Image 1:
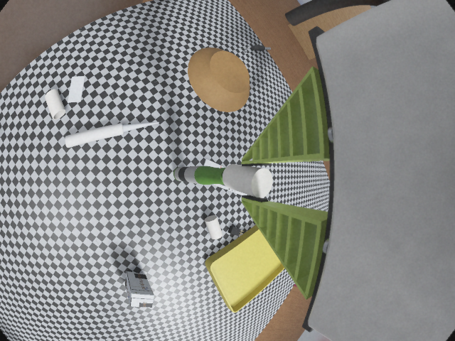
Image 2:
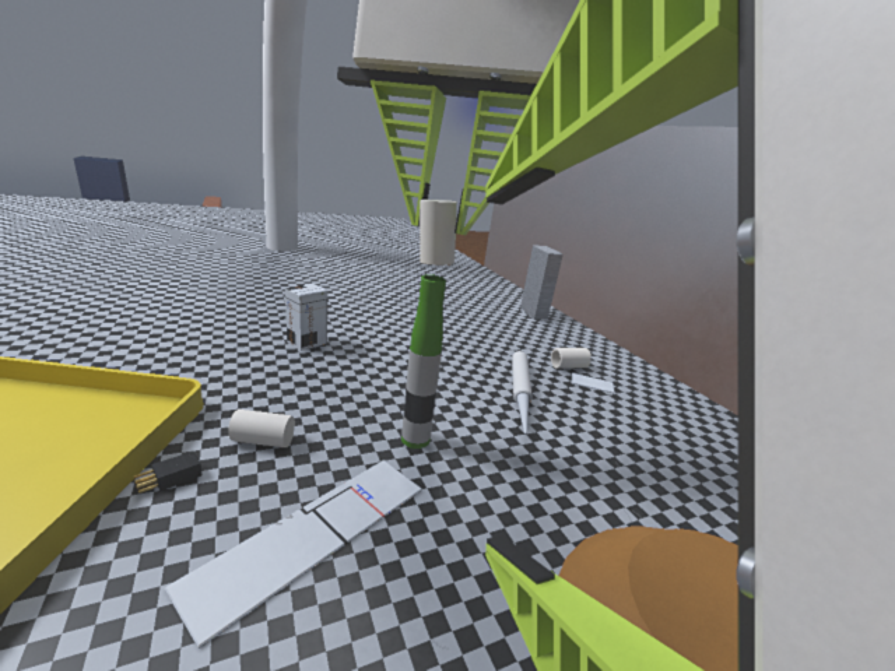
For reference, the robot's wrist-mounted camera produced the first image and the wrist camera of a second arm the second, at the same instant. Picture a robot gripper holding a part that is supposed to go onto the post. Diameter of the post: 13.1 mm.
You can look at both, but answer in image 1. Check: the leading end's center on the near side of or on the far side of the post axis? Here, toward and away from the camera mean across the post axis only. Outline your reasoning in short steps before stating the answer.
Image 1: leading end at (232, 176), post at (228, 176)
Image 2: leading end at (437, 262), post at (433, 278)
Let g be the gap along the axis, d the offset away from image 1's camera, and s the offset downward in image 1
s ≈ -0.1 mm
In image 1 it looks 3.2 mm out along the axis: 0.59 g + 0.8 d = 3.2
In image 2 it looks 8.1 mm out along the axis: 0.96 g - 0.25 d + 0.11 s = 8.1
Solving: g = 8.0 mm, d = -1.9 mm
So: Near side
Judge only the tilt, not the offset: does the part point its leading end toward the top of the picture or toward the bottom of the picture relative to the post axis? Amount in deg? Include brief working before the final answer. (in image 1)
Leading end at (232, 176)
20 mm back along its center line: (251, 180)
If it were straight, that would be at (252, 177)
The difference has a component of 3.5 px toward the bottom of the picture
At about 1.62 px/mm, that's 3.5 / 1.62 = 2.2 mm
Its tail end leans asin(2.2 / 20) = 6° that way, so its leading end points toward the top of the picture
So: Up, 6°
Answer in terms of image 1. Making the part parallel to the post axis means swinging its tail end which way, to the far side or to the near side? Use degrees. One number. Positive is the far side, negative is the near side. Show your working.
If it were straight, the part would be seen about 38° from end-on
It's seen about 37° from end-on
Its tail end leans 38 - 37 = 1° to the near side, so its leading end points to the far side
So: 1
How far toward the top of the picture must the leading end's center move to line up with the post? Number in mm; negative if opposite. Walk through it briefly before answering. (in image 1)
Leading end at (232, 176), post at (228, 176)
Gap along the axis ≈ 8.0 mm
Pushed straight on, it lands at (226, 176)
Its miss has a component of 0.2 px toward the top of the picture
Scale that way ≈ 1.34 px/mm
Offset = 0.2 / 1.34 = 0.1 mm
So: -0.1
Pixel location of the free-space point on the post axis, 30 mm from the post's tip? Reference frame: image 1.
(256, 177)
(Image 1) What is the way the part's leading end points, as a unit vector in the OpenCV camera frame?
[-0.56, -0.11, 0.82]
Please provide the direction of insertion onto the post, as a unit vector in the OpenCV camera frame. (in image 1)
[-0.59, 0.00, 0.81]
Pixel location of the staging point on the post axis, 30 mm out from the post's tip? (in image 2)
(440, 218)
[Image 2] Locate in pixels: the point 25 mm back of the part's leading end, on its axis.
(438, 210)
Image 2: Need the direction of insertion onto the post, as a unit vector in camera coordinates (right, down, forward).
[-0.12, 0.90, 0.41]
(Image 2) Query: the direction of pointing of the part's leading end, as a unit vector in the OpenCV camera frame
[-0.03, 0.94, 0.35]
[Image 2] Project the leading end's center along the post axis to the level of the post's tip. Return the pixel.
(435, 277)
